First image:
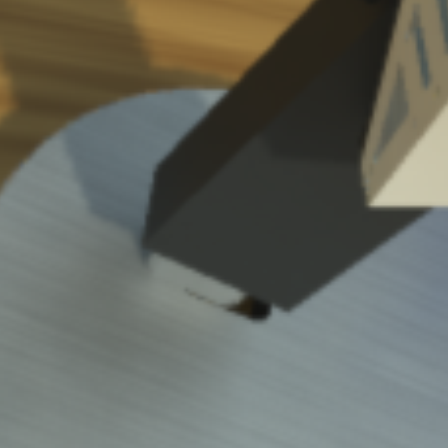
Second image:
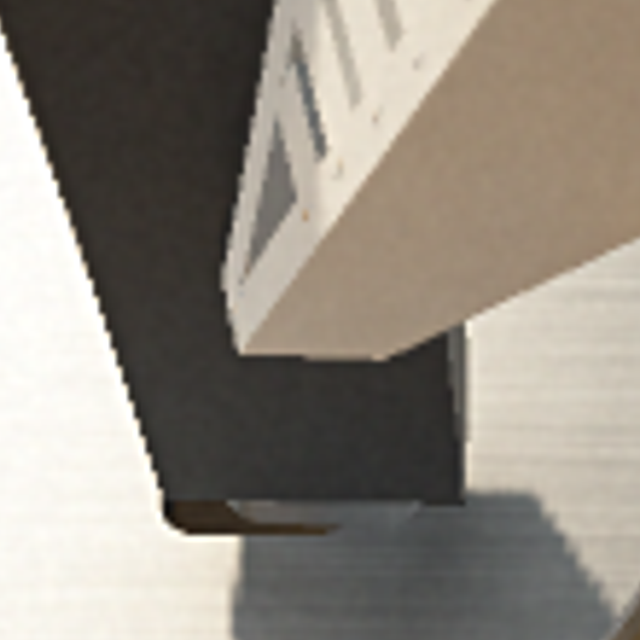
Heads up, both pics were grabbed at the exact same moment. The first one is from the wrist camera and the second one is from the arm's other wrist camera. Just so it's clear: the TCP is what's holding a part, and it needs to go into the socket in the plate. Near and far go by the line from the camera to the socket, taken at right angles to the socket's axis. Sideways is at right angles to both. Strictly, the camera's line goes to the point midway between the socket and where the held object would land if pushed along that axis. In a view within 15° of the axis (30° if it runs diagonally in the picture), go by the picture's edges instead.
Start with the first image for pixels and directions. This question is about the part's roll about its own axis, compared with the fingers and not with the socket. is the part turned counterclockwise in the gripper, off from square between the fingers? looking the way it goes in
no
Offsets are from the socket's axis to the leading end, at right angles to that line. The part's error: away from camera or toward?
Toward the camera.
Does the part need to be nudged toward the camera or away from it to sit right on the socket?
Away from it
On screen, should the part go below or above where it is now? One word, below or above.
below
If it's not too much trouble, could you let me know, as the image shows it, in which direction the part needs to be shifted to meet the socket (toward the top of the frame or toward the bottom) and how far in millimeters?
Toward the bottom of the frame, 3.4 mm
